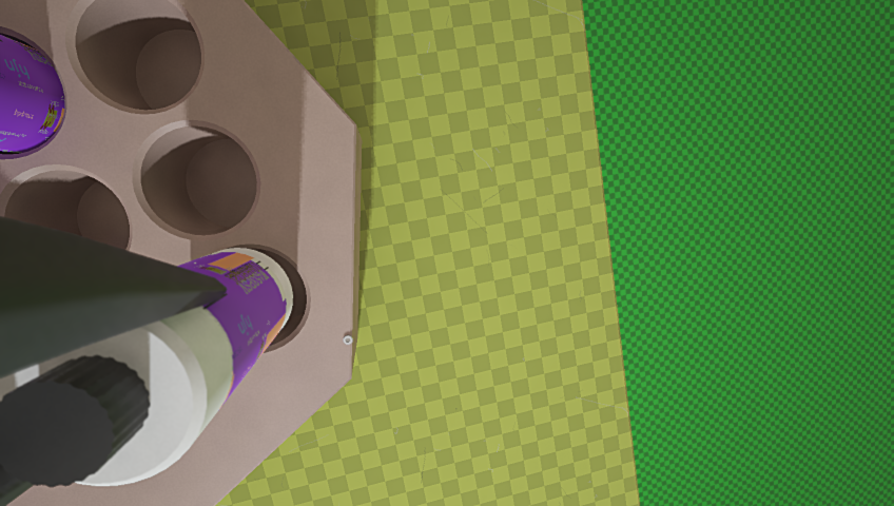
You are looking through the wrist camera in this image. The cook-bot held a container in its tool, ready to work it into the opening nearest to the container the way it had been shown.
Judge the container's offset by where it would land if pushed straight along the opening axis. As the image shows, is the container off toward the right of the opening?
No
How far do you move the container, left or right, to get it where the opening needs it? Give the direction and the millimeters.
3 mm right
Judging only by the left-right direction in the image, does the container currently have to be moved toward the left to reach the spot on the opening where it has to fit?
No
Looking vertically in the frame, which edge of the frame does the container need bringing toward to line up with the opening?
The bottom edge
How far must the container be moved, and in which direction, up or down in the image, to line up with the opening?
2 mm down
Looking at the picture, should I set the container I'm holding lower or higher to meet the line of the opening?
lower
